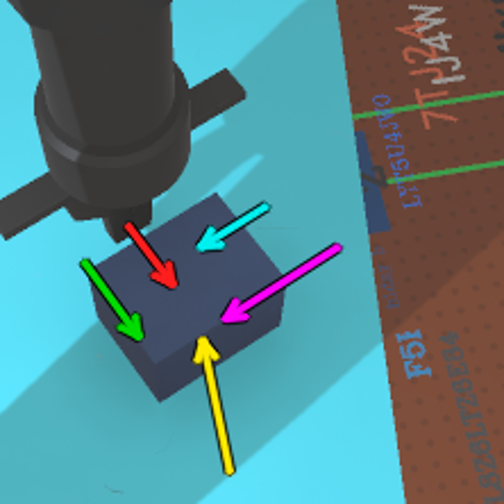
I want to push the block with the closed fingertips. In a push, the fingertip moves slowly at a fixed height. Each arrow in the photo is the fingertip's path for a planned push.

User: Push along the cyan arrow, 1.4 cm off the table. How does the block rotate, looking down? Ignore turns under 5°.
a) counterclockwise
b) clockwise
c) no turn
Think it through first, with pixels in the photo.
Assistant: The push goes from (265, 206) to (201, 246).
In the photo, it goes mostly left.
The center of mass is at (187, 299). Projected to the push's height, it's at (187, 307).
The push's line passes above the center of mass.
Pushing left, above the center of mass, turns it counterclockwise.
Answer: a
